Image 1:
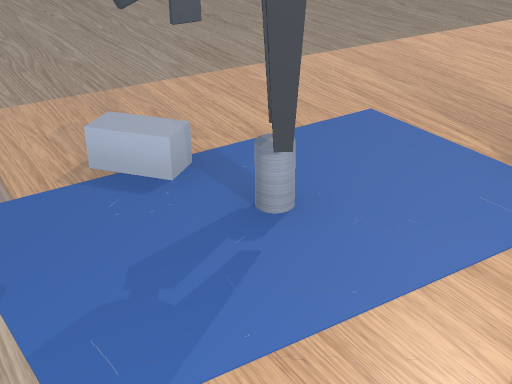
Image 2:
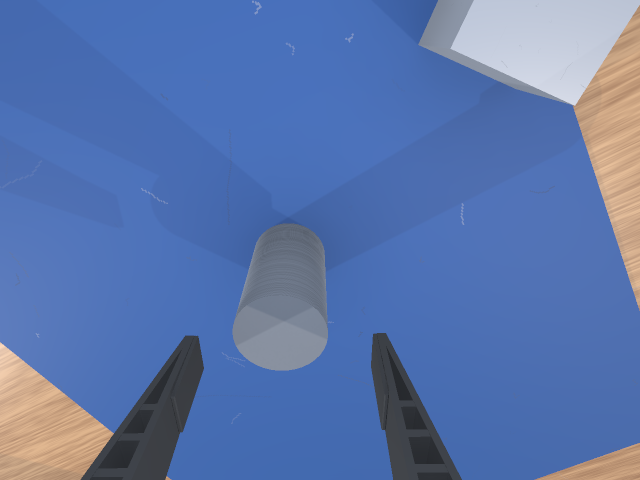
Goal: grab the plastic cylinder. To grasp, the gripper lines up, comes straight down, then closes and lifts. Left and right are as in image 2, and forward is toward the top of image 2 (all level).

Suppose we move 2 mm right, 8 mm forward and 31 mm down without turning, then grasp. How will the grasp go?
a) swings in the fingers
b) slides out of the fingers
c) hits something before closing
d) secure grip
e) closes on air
d
